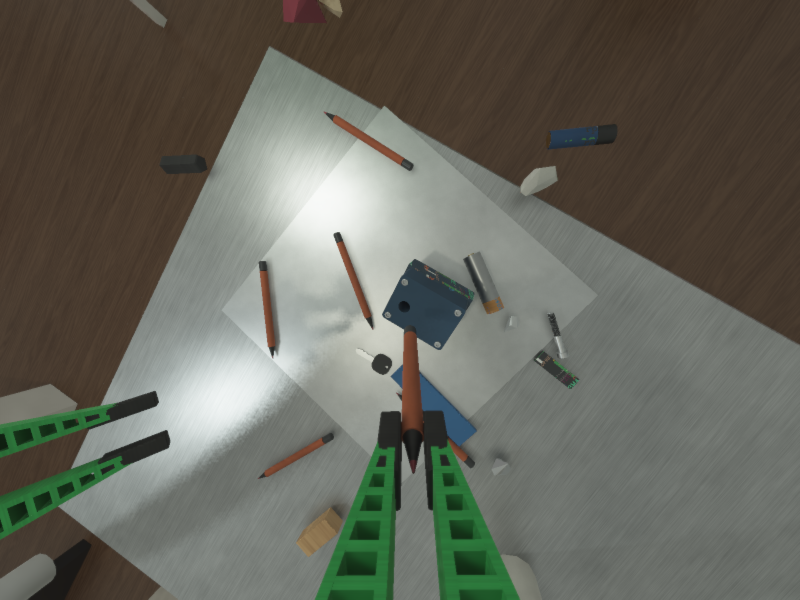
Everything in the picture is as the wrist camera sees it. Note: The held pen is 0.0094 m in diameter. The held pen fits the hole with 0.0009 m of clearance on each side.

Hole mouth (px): (404, 306)
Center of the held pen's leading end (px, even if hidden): (410, 330)
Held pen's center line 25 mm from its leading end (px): (410, 344)
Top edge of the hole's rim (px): (404, 301)
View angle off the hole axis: 28°
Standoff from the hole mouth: 45.8 mm
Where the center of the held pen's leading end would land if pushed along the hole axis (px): (424, 308)

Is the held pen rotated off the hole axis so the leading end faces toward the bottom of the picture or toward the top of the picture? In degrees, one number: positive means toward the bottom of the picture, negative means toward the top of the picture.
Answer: 4

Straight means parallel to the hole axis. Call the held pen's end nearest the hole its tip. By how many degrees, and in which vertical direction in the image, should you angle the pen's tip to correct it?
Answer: 4° up

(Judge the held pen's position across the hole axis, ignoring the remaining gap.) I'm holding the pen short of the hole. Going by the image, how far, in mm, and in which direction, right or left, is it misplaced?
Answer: 18.4 mm, right

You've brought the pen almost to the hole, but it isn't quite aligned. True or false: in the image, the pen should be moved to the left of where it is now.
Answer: True
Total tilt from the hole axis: 17°
